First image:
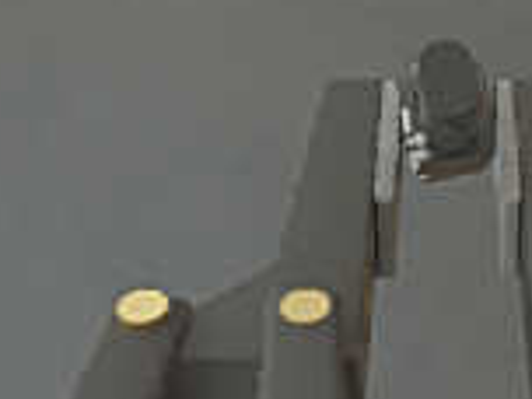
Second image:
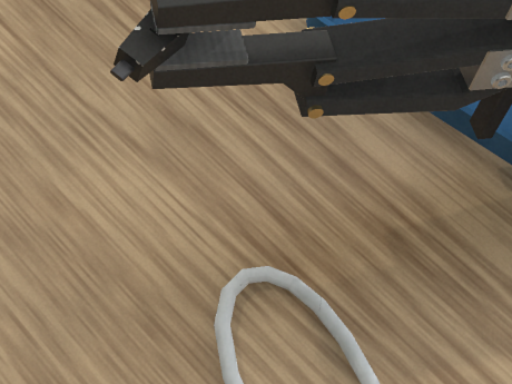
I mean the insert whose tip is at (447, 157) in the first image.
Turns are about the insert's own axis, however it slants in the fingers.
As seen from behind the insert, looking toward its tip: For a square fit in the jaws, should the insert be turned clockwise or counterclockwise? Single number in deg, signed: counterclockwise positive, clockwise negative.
-12

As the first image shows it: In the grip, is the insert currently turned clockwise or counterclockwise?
counterclockwise

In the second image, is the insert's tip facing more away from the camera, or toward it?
toward
